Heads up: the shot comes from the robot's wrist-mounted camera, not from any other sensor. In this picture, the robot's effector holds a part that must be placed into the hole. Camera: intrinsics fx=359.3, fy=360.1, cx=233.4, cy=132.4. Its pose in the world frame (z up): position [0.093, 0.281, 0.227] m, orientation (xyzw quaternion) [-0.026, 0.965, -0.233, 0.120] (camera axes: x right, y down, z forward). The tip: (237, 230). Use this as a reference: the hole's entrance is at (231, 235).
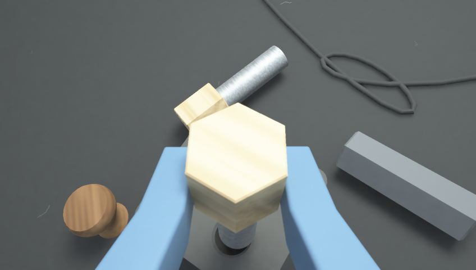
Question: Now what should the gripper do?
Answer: Tilt the part's back end 12° left and 3° toward the bottom of the picture, pivoting on its tip. Shift the part 3.3 mm left and 1.5 mm toward the bottom of the picture. Then push it straight in.
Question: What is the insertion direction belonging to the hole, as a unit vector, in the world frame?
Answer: [0.00, 0.00, -1.00]
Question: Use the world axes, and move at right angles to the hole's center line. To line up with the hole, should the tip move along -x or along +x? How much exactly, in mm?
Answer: 3.1 mm +x
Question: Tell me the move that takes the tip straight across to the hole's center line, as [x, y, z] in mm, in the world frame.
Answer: [3.1, 1.8, 0.0]
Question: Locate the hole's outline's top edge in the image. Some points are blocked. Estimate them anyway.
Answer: (231, 217)
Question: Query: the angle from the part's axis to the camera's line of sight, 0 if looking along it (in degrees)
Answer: 16
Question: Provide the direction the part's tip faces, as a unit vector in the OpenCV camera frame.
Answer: [0.01, 0.52, 0.86]
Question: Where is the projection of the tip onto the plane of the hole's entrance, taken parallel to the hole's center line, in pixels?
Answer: (238, 232)
